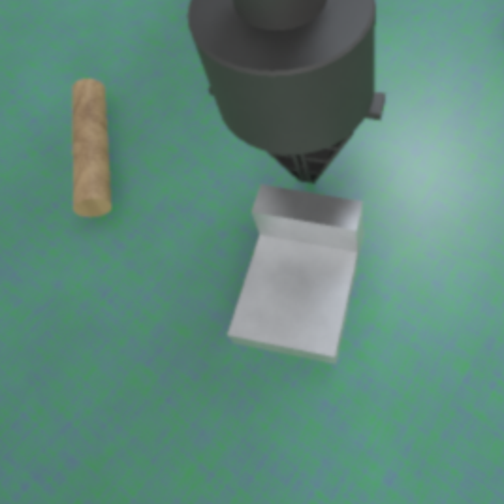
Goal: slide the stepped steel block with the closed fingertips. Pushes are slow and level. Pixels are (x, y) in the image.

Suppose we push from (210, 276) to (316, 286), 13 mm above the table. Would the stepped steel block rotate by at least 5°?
Yes.
